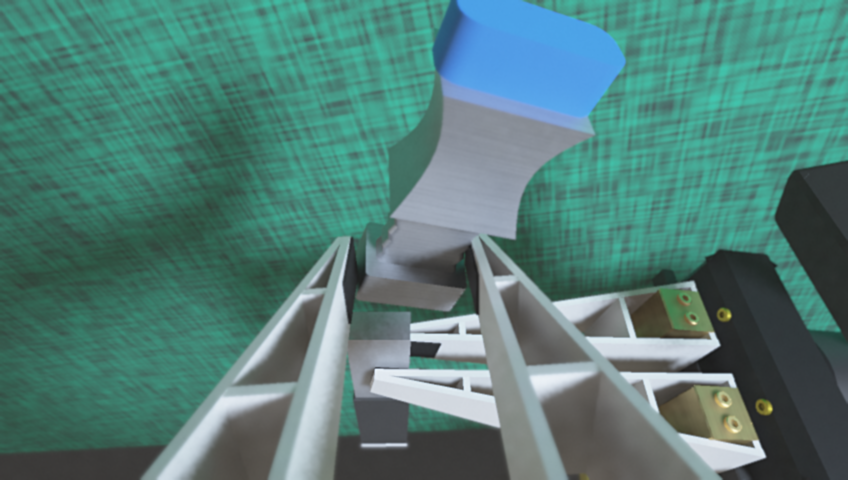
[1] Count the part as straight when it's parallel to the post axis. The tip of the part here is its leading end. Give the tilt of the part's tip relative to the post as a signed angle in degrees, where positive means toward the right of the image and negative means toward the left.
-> -17°
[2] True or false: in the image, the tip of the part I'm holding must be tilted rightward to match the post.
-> True
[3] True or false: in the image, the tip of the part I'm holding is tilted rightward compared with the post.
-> False
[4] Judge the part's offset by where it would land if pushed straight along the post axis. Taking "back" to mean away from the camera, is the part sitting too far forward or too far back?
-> too far back
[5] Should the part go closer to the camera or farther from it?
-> Closer
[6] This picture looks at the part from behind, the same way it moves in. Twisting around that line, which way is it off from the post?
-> Counterclockwise.
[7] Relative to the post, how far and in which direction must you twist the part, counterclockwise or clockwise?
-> Twist it 2° clockwise.
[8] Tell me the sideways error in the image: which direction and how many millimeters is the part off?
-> Right, 7.3 mm
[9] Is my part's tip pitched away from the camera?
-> No.
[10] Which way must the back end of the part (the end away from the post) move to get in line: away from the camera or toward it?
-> Toward it
